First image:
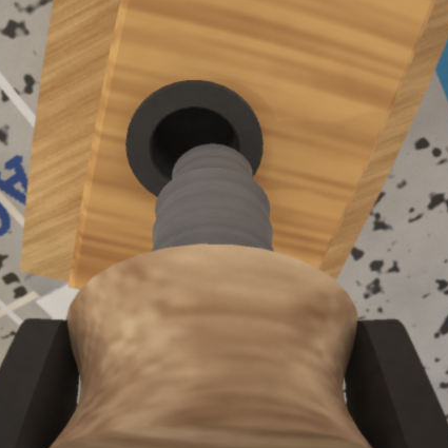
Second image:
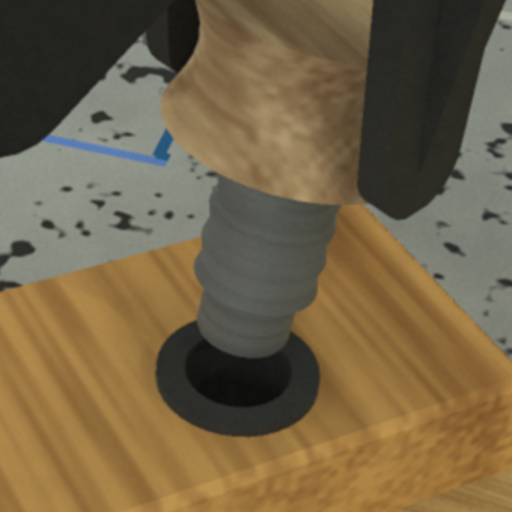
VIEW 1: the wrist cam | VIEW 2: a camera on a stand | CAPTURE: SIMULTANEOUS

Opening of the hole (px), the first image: (194, 148)
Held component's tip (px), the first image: (212, 175)
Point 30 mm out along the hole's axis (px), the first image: (193, 246)
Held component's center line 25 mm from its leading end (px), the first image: (212, 281)
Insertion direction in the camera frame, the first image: [0.00, -0.53, 0.85]
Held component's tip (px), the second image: (241, 329)
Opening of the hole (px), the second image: (238, 368)
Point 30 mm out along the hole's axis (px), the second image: (254, 216)
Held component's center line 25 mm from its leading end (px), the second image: (277, 195)
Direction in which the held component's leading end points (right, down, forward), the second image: [-0.18, 0.81, 0.56]
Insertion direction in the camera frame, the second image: [-0.04, 0.77, 0.63]
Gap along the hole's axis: 4.0 mm
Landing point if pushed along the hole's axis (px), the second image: (239, 348)
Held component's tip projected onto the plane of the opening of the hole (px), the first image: (211, 165)
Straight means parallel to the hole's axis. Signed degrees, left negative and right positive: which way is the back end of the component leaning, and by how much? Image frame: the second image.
+7°
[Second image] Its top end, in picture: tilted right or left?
right
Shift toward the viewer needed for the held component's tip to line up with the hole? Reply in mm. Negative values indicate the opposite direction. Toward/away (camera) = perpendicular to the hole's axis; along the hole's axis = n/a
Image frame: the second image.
4.7
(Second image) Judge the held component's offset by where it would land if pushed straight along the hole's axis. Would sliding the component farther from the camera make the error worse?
Yes
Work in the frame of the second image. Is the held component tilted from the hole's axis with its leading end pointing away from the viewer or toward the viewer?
Toward
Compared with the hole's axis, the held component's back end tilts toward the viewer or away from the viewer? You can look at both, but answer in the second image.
Away
